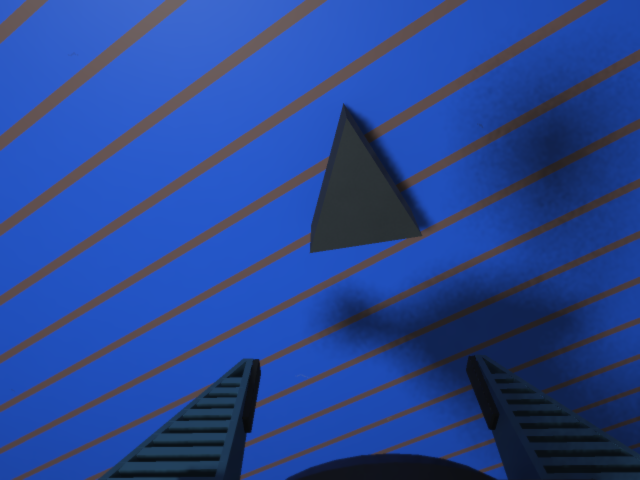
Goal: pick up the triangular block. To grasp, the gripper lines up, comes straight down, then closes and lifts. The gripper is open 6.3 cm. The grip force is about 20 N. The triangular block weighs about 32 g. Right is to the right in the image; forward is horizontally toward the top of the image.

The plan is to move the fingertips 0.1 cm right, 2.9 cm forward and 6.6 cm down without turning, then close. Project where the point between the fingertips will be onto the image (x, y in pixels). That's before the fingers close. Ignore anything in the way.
(355, 191)

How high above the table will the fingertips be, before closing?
2.3 cm

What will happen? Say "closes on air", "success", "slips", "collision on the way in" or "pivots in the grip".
success
